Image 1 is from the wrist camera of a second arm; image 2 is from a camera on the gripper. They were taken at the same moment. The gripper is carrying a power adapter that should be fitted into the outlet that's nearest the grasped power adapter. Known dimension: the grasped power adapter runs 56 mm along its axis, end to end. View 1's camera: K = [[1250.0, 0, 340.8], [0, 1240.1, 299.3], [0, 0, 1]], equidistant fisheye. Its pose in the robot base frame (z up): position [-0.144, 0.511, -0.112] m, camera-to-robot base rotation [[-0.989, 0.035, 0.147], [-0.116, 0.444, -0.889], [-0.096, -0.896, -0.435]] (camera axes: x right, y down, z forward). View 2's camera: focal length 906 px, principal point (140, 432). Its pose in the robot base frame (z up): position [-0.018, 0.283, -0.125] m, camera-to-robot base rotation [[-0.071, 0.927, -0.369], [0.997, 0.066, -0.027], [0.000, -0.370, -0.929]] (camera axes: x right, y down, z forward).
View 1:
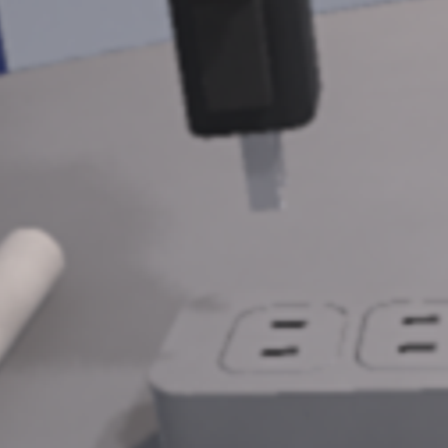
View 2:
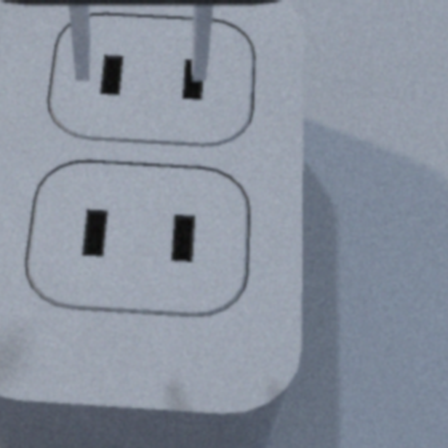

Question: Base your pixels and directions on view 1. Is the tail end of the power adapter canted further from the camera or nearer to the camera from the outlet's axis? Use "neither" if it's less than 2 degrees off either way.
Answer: neither
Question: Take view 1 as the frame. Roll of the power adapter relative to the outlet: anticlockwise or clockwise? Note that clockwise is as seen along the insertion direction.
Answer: Anticlockwise
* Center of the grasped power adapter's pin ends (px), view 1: (269, 198)
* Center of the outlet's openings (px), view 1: (284, 337)
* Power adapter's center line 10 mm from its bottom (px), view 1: (263, 152)
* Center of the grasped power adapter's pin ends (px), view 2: (141, 60)
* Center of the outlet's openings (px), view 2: (139, 235)
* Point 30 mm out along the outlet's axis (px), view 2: (138, 83)
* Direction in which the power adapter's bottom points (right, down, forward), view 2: [0.00, 0.36, 0.93]
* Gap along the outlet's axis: 32.5 mm
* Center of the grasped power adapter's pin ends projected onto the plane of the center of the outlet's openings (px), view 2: (141, 230)
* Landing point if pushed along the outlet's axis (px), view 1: (288, 338)
